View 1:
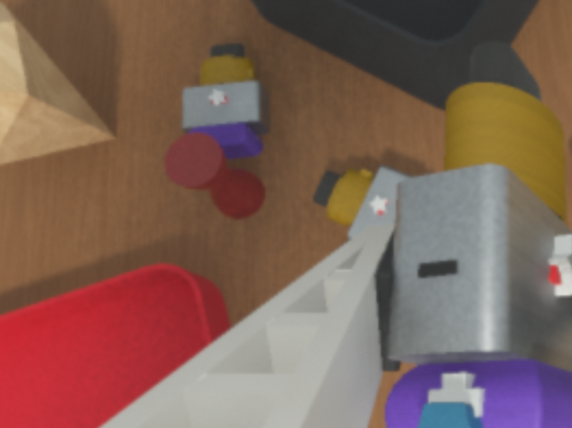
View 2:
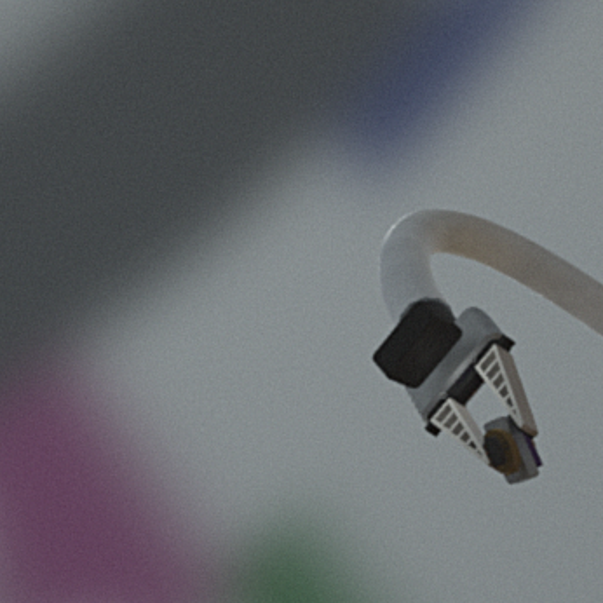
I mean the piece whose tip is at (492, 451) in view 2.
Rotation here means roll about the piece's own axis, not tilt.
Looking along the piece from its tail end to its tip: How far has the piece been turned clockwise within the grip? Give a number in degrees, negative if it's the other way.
-24
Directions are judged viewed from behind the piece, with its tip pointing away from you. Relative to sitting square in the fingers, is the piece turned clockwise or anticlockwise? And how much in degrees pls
anticlockwise, 24 degrees
